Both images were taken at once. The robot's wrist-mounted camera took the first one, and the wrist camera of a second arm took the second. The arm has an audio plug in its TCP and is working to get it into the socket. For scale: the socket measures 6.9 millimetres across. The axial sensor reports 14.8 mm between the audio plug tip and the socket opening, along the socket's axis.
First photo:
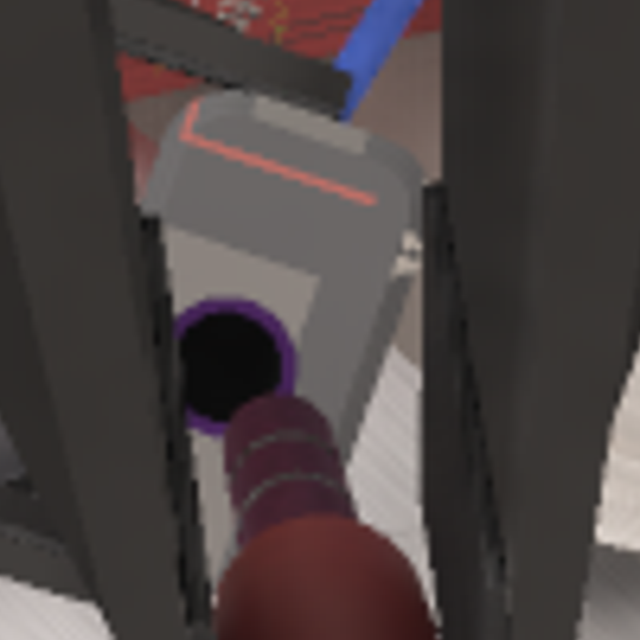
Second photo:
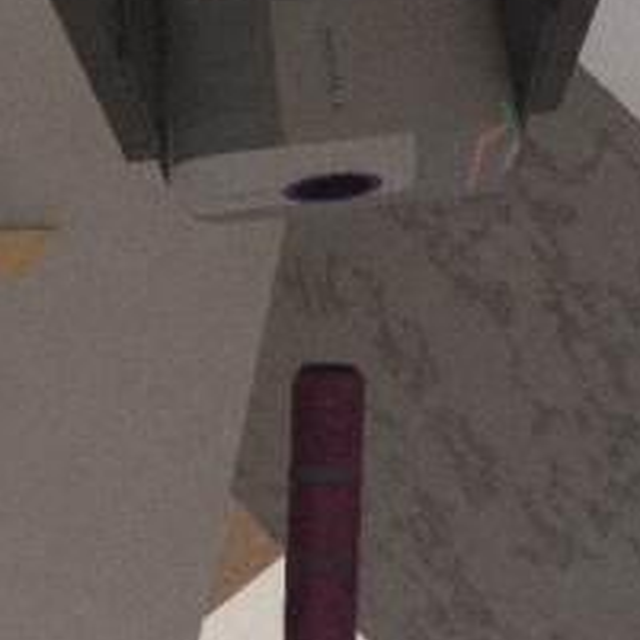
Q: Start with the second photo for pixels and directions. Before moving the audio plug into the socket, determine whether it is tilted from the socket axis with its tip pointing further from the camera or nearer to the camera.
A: Nearer

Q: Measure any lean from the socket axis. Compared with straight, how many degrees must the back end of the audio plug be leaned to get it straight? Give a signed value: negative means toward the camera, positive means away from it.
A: -5°

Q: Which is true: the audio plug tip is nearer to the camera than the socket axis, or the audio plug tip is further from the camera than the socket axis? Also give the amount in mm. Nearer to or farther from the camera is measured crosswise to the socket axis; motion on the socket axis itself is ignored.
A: Further, 3.5 mm

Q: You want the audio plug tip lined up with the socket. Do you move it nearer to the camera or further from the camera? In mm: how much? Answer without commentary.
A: Nearer, 3.5 mm

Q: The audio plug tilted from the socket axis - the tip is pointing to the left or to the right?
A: Right

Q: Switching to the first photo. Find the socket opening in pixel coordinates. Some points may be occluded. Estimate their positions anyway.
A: (226, 367)

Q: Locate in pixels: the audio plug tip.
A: (277, 443)

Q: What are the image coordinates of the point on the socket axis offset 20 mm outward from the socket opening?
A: (231, 395)

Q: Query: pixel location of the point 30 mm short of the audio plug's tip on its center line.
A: (319, 618)

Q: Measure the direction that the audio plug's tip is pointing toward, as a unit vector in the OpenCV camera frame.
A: [-0.10, -0.37, 0.92]

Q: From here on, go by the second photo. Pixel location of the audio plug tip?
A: (329, 365)

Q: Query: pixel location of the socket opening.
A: (332, 187)

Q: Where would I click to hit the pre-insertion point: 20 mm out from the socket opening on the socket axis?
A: (361, 415)

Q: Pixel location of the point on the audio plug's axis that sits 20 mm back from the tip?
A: (321, 595)

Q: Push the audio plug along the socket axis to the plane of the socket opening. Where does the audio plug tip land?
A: (309, 201)

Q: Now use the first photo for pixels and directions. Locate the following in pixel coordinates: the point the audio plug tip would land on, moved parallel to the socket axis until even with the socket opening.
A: (269, 418)

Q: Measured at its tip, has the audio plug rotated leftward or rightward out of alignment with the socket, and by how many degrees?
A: Leftward, 2°

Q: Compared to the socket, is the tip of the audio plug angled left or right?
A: Left.
